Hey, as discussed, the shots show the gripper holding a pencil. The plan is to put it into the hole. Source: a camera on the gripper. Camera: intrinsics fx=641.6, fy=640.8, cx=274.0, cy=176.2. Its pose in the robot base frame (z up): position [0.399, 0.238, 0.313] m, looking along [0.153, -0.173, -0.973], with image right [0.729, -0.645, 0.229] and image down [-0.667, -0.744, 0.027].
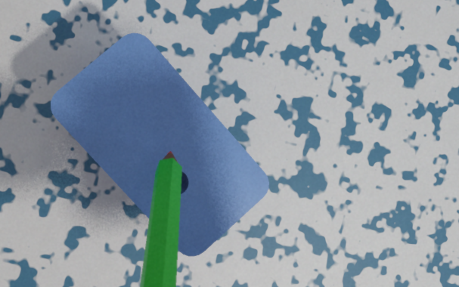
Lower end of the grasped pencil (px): (170, 152)
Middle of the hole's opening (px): (175, 182)
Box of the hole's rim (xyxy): [163, 169, 188, 195]
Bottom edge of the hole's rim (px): (175, 195)
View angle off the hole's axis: 5°
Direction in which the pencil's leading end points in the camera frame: [-0.11, -0.43, 0.89]
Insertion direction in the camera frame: [-0.23, -0.03, 0.97]
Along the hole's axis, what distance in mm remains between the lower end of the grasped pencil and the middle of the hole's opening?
Hard to tell from nearly end-on: roughly 7 to 33 mm. A side view would settle it.
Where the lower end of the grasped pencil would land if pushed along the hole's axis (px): (167, 152)
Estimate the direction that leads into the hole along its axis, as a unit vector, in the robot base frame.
[0.00, 0.00, -1.00]
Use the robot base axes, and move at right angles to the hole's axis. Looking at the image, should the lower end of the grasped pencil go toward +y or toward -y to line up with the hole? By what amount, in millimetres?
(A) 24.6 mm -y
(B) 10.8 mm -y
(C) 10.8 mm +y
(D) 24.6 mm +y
B
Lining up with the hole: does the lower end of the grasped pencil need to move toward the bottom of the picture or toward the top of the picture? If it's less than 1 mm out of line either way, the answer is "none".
Down
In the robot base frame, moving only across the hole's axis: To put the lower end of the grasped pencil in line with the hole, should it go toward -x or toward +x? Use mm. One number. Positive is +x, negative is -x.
-5.2
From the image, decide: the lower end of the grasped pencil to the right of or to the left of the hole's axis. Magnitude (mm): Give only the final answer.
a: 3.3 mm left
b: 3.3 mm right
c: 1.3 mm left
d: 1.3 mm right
a
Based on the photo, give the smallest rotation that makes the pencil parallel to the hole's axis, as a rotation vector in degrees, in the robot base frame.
[-14, 21, 0]
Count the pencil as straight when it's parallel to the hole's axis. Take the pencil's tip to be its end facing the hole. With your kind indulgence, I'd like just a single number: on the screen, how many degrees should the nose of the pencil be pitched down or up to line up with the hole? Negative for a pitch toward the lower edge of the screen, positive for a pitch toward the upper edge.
-24°
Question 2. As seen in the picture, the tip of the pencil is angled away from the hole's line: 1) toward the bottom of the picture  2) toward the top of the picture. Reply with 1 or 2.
2
